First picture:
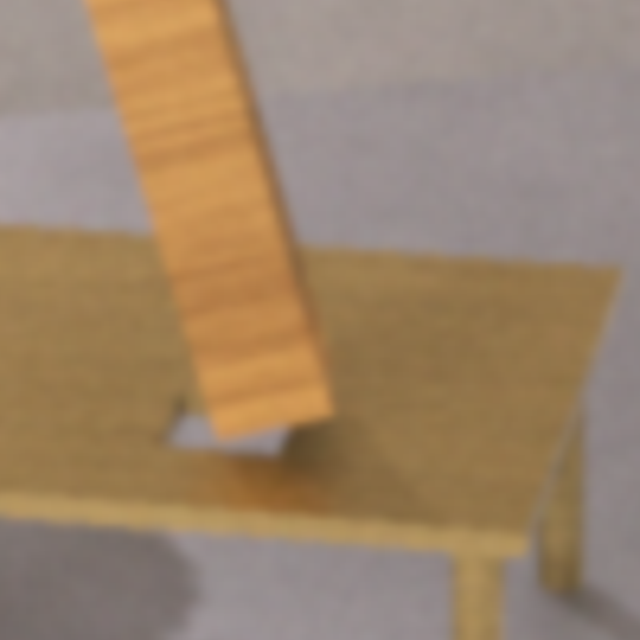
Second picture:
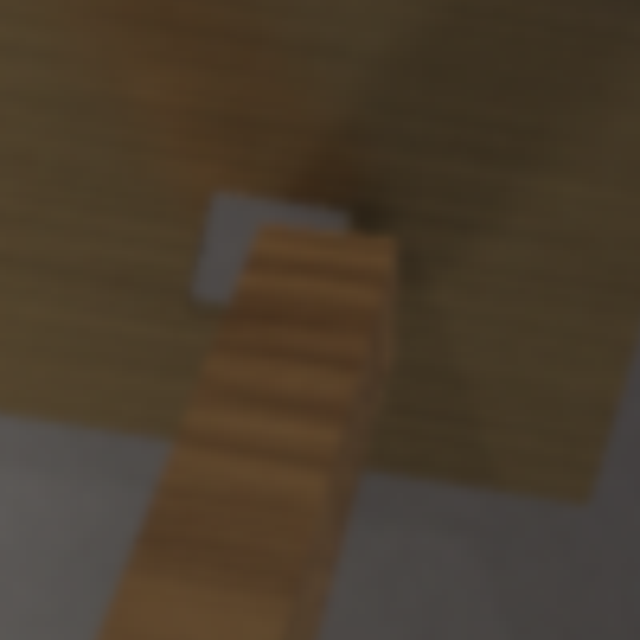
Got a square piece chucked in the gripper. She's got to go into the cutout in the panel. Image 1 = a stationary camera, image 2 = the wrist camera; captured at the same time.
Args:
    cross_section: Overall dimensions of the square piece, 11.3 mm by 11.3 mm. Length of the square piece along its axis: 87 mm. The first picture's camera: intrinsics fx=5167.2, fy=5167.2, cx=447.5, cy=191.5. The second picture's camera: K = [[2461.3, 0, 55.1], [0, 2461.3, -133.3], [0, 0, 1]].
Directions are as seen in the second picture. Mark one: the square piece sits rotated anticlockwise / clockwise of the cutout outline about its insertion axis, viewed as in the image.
anticlockwise

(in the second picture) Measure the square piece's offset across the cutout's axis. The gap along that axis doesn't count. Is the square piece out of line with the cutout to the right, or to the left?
right

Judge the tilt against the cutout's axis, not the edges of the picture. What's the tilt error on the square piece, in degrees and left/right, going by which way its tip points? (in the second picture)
14° right

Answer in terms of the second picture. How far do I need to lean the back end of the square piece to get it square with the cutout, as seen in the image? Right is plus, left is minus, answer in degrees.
14°

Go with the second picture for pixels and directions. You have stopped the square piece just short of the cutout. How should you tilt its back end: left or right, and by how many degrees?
Right, 14°

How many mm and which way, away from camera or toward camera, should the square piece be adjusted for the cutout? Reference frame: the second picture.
1.6 mm toward the camera.

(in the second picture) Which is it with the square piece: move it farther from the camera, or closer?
Move it closer to the camera, 1.6 mm.

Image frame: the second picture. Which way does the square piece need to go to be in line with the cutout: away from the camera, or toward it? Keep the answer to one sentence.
It needs to go toward the camera.

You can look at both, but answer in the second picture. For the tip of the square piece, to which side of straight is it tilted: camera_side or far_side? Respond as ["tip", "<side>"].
["tip", "far_side"]

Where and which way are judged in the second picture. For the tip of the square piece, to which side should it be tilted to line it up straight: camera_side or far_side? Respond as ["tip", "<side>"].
["tip", "camera_side"]

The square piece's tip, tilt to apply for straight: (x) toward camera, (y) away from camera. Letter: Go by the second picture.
x
